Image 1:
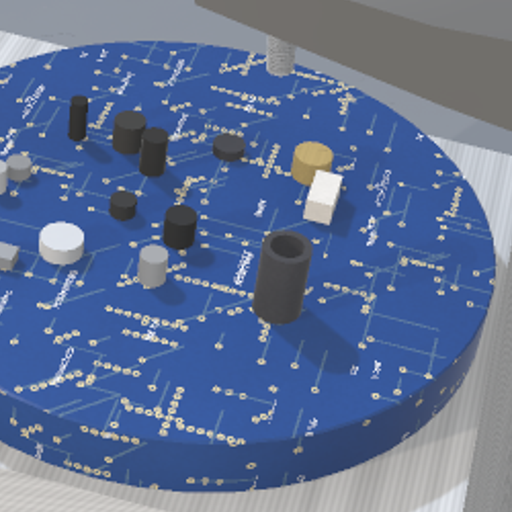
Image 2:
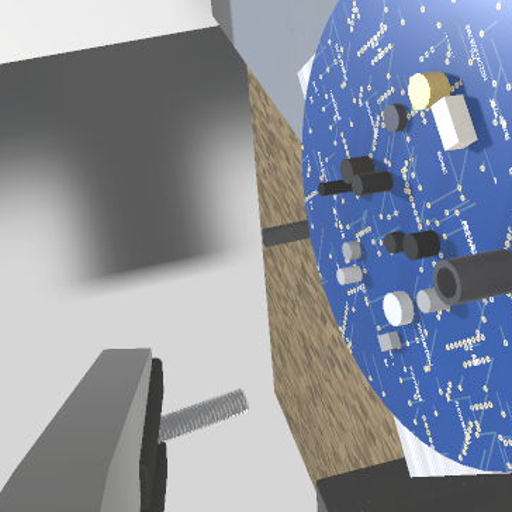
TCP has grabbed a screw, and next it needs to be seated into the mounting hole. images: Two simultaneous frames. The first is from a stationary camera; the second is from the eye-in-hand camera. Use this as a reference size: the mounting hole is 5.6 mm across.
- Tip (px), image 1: (279, 68)
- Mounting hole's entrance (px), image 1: (287, 246)
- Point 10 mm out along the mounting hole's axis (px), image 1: (296, 196)
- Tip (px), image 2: (243, 399)
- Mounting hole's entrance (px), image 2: (446, 282)
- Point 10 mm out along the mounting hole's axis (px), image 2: (397, 292)
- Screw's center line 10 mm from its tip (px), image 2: (185, 420)
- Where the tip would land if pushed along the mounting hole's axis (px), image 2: (452, 350)
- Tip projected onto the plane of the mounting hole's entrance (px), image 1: (244, 284)
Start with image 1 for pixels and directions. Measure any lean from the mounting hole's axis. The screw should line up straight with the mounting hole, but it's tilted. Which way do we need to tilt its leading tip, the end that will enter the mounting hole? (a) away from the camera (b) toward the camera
b
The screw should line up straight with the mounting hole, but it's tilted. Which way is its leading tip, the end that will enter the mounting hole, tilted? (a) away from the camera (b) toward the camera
a
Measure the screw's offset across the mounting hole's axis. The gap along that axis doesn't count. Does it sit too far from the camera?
No.
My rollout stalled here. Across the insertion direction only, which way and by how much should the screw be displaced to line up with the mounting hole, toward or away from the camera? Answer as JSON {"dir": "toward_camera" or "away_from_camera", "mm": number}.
{"dir": "away_from_camera", "mm": 10.7}
